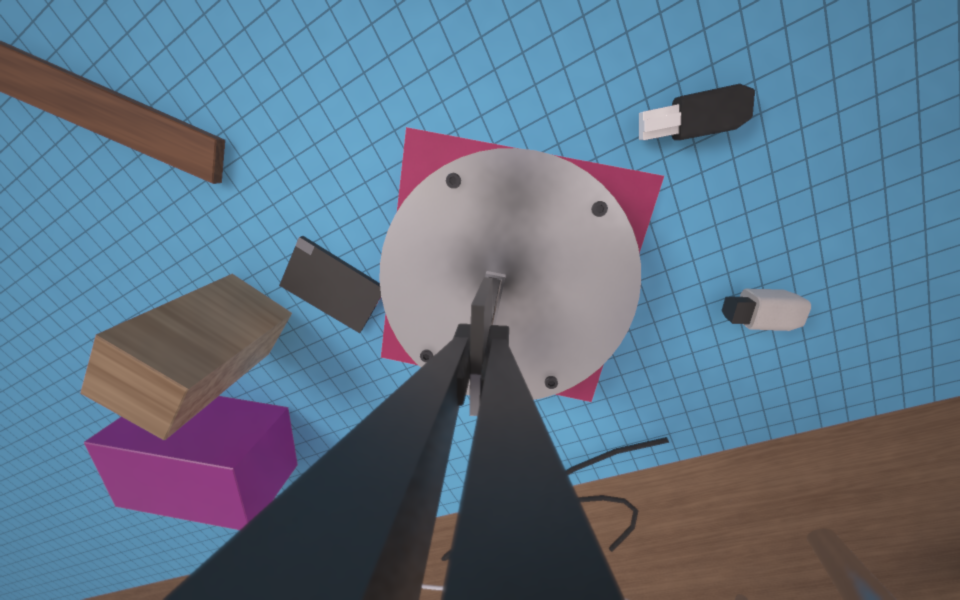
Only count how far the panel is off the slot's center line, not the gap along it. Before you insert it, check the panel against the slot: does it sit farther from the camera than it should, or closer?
Closer
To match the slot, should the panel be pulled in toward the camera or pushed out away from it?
Pushed out
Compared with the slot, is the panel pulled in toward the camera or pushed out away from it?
Pulled in
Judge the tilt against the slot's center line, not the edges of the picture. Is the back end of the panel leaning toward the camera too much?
Yes
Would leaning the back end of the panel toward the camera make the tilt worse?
Yes
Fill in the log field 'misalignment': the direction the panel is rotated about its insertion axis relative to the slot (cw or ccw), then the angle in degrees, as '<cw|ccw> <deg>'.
ccw 10
